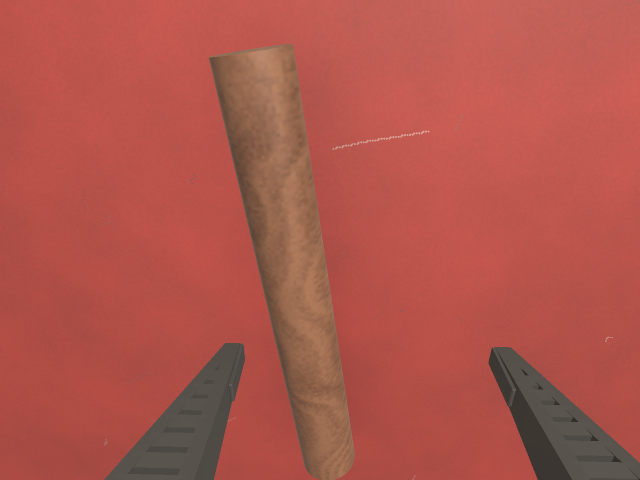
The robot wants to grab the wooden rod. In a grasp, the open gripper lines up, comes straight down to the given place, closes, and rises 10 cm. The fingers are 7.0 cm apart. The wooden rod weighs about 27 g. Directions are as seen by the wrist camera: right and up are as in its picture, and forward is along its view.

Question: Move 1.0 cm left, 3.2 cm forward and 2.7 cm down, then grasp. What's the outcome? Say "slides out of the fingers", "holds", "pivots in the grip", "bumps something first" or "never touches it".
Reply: holds

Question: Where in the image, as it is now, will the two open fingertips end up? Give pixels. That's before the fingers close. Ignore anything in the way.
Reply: [231, 403] and [425, 407]

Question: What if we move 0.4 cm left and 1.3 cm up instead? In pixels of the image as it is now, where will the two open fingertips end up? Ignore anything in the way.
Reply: [230, 307] and [475, 310]

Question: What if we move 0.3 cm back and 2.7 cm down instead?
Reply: [242, 449] and [493, 454]

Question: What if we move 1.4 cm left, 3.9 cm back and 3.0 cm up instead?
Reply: [137, 251] and [496, 254]

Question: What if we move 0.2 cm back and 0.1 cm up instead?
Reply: [243, 350] and [492, 354]

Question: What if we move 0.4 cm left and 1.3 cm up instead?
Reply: [231, 305] and [476, 308]

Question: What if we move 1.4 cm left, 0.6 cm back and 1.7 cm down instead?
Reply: [188, 419] and [445, 424]
